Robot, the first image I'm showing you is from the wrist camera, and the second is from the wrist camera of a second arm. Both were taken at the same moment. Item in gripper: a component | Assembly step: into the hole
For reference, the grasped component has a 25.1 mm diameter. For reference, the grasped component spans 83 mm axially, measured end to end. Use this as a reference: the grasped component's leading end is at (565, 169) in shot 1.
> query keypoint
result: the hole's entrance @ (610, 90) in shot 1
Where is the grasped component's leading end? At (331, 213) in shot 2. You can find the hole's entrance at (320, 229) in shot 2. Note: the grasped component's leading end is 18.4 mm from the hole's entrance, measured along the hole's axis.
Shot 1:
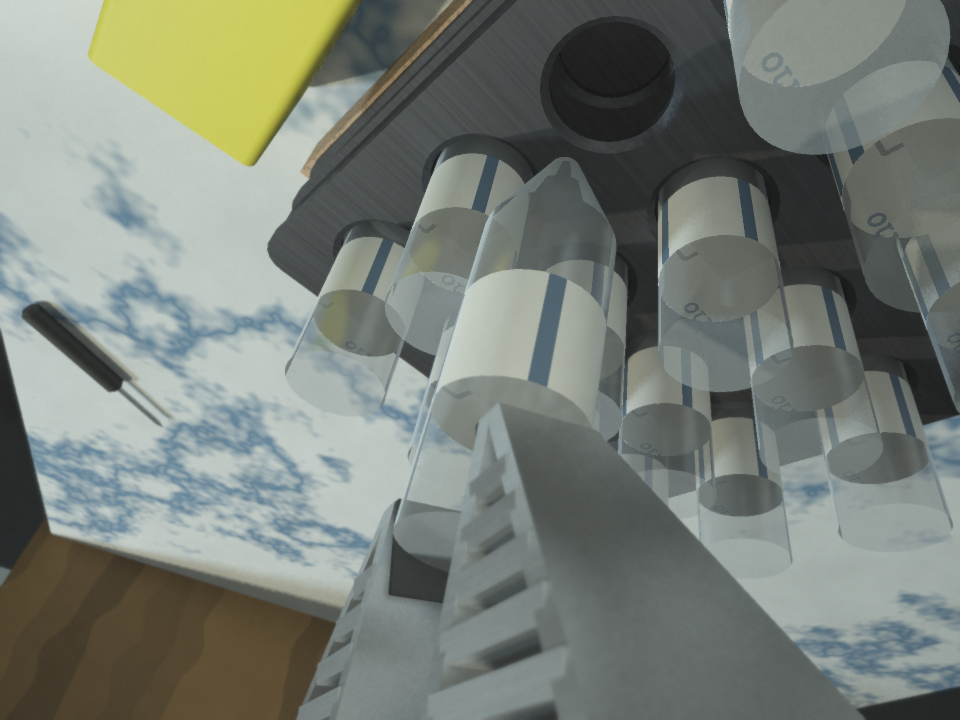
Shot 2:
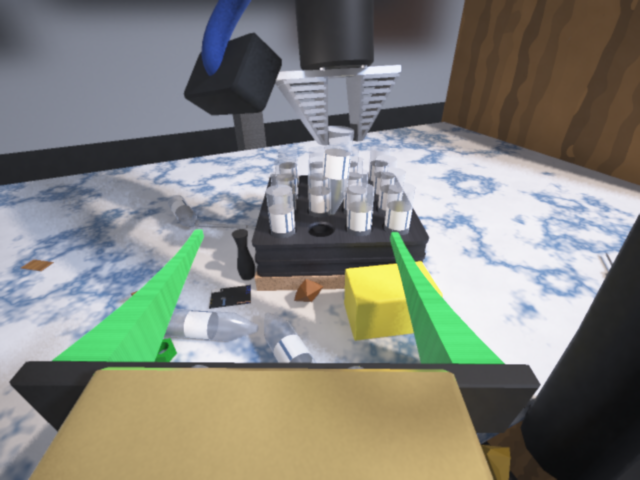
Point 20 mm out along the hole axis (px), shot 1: (606, 139)
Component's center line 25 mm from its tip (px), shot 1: (546, 253)
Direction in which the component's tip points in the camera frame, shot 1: [0.21, -0.79, 0.58]
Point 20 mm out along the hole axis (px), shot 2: (320, 212)
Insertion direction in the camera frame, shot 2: [0.02, 0.83, 0.56]
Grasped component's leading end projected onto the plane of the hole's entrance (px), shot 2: (331, 228)
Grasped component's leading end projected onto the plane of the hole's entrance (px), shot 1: (572, 123)
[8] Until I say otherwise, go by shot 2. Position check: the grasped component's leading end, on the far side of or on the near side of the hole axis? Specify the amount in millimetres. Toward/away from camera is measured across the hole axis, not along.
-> Far side, 1.2 mm
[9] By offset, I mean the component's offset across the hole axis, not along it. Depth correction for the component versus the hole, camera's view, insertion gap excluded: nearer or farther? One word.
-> nearer
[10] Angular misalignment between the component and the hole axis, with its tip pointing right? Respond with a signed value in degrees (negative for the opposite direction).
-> -5
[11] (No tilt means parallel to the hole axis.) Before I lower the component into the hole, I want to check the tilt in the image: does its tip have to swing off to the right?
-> Yes
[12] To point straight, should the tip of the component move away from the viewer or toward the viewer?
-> away
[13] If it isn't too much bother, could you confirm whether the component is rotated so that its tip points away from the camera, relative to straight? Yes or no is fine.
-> No
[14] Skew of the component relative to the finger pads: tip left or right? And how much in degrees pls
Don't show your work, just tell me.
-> Left, 5°
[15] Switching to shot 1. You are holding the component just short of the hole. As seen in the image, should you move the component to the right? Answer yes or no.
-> Yes
